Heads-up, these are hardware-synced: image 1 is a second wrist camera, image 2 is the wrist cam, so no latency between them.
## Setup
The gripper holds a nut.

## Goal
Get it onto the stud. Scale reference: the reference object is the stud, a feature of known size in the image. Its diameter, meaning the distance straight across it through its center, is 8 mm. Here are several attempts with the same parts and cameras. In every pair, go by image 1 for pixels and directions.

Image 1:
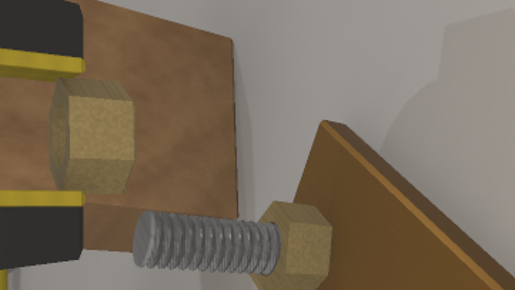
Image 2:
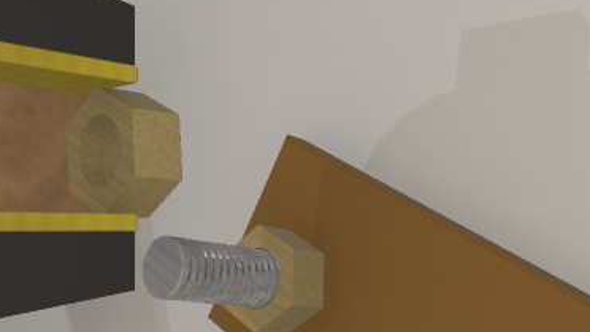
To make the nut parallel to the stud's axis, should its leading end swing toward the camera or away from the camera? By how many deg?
away, 0.6 degrees
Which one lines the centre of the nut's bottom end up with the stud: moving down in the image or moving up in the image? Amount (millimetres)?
down, 12.9 mm
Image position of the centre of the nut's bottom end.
[123, 138]
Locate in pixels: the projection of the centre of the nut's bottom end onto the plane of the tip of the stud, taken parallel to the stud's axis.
[155, 143]

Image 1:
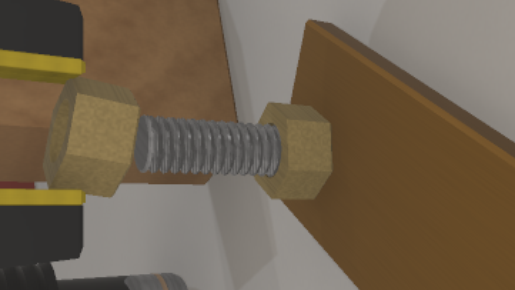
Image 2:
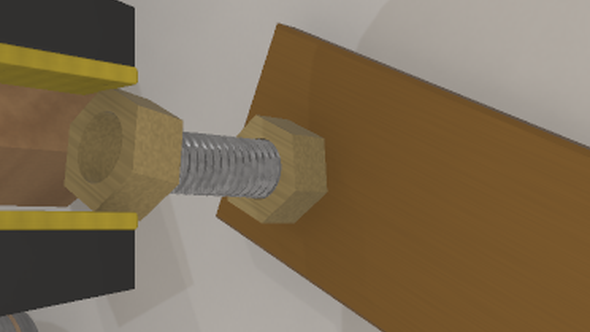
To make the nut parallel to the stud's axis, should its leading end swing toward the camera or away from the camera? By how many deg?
toward, 0.2 degrees
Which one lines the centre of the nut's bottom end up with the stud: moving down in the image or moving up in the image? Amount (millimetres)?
0.0 mm
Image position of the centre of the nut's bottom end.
[122, 142]
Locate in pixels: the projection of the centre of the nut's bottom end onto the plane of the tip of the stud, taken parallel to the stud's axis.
[140, 143]
